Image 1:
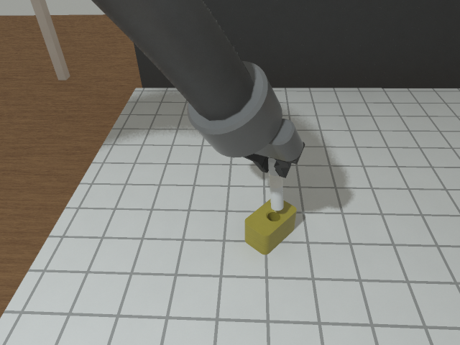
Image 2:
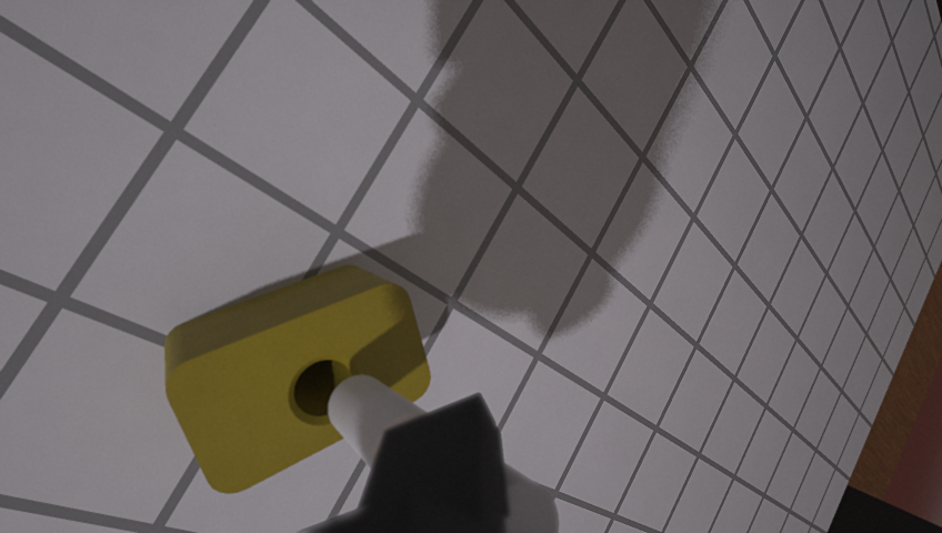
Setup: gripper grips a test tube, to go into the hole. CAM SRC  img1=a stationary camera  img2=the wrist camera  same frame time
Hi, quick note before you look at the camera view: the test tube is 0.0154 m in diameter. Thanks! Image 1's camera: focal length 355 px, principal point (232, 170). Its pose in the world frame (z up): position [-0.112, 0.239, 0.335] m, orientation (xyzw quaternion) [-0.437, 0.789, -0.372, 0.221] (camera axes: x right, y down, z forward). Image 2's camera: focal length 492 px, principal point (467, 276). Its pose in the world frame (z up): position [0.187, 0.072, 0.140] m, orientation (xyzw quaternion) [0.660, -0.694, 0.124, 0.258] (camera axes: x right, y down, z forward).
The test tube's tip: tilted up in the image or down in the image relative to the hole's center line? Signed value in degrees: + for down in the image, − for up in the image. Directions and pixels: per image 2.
8

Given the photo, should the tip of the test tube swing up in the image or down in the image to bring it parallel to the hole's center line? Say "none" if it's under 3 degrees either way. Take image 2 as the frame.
Up

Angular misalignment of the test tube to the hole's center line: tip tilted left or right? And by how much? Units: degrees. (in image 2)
1 degree right
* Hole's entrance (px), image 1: (273, 215)
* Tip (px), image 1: (277, 207)
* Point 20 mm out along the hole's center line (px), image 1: (274, 204)
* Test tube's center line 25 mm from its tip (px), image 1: (276, 191)
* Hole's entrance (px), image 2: (326, 390)
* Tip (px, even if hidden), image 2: (357, 403)
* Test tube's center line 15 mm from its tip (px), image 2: (377, 421)
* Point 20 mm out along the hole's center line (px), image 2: (349, 420)
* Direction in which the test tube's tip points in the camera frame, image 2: [-0.50, -0.04, 0.87]
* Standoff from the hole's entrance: 1.21 cm
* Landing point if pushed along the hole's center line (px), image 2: (342, 387)
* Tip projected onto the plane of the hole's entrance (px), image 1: (276, 214)

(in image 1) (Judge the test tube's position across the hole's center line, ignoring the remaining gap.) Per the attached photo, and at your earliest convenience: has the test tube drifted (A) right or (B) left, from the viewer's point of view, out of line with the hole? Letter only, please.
A

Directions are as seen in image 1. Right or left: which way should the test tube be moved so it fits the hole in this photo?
left
